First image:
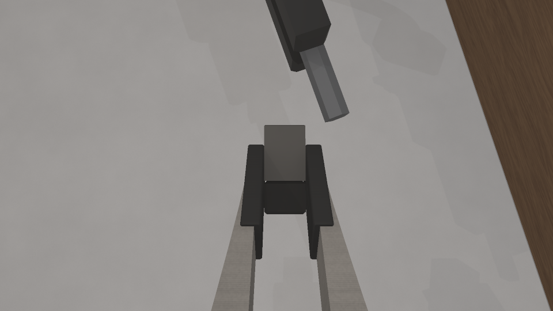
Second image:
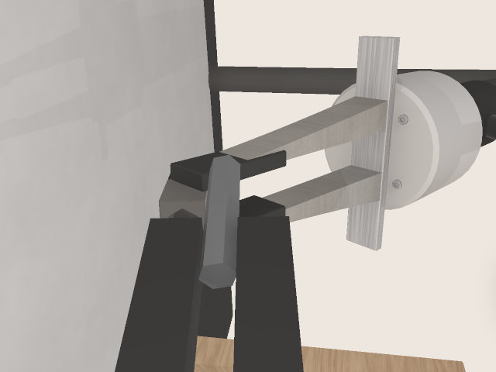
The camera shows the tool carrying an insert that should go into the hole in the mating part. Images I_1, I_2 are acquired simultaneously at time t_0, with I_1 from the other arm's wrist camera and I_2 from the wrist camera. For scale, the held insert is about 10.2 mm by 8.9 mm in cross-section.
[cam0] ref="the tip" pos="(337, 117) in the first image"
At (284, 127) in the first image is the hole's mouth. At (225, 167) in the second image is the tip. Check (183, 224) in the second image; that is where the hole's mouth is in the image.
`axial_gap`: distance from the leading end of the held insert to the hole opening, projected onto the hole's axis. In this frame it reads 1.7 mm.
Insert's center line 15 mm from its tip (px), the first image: (324, 82)
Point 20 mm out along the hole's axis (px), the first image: (284, 82)
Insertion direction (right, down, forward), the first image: [0.00, 1.00, -0.07]
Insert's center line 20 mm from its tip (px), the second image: (222, 208)
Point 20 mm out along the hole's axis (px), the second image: (176, 251)
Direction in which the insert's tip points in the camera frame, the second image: [-0.01, -0.63, 0.78]
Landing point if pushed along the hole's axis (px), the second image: (225, 165)
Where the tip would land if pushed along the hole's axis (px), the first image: (337, 122)

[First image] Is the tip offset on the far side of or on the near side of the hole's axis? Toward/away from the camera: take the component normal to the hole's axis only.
Near side

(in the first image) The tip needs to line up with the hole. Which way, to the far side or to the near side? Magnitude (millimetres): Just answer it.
Far side, 12.8 mm

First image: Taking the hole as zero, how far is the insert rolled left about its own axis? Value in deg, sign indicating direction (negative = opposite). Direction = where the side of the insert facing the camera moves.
17

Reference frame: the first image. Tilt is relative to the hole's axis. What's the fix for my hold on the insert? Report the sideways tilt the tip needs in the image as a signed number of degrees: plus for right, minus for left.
-19°
